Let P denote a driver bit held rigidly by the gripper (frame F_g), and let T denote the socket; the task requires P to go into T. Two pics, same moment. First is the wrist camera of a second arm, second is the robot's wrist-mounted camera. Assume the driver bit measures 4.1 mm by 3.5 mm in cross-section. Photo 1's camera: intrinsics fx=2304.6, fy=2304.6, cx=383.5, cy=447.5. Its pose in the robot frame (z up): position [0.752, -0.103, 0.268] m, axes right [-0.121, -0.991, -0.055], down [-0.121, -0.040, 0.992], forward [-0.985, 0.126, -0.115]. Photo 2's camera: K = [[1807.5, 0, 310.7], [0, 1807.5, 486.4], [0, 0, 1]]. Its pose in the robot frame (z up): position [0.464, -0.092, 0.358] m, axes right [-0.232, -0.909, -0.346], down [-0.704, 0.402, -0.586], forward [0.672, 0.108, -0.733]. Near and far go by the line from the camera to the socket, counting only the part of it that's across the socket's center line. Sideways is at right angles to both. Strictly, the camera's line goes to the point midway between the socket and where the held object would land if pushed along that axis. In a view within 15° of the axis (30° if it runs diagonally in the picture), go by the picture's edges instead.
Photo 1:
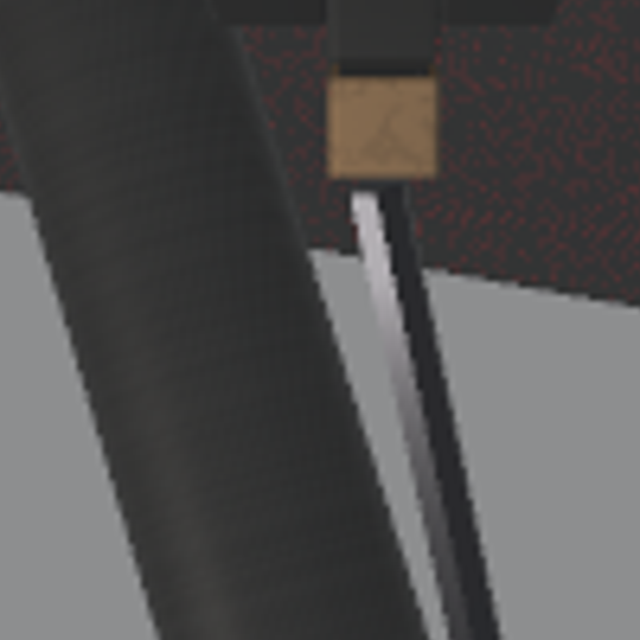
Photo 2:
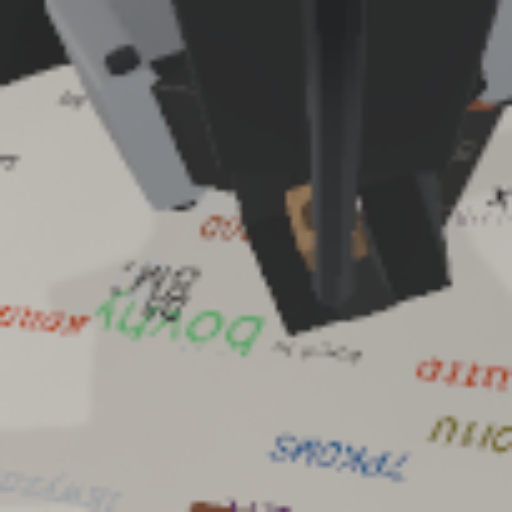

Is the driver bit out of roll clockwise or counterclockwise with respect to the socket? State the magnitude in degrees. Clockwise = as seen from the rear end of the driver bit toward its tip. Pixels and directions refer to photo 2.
Hard to tell from this view: somewhere between 20° clockwise and 14° counterclockwise. I'd look again from closer, or from another side.
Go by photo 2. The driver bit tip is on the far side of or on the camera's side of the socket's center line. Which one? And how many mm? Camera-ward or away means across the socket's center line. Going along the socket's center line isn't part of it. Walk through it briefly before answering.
Photo 2: tip at [333, 291], socket at [321, 213]
Photo 1: tip at [376, 184], socket at [384, 165]
Let g be the gap along the axis, d the offset away from photo 2's camera, and s the offset to the right in photo 2
s ≈ -3.0 mm
In photo 2 it looks -7.5 mm out along the axis: 0.44 g + 0.9 d + 0.02 s = -7.5
In photo 1 it looks 1.2 mm out along the axis: 0.98 g + 0.18 d + 0.04 s = 1.2
Solving: g = 3.1 mm, d = -9.8 mm
Final answer: 9.8 mm to the camera's side
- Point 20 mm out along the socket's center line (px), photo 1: [384, 470]
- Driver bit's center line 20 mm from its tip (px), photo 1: [436, 457]
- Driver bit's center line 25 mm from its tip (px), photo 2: [334, 190]
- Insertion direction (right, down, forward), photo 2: [0.22, 0.24, 0.94]
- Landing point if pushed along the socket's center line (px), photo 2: [339, 301]
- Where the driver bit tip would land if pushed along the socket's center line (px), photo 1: [376, 136]
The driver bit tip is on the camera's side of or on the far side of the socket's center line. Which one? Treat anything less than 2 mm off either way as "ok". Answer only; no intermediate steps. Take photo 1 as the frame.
Far side
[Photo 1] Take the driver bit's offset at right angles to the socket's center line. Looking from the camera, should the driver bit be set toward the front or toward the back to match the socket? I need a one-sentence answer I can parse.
It should be set toward the front.
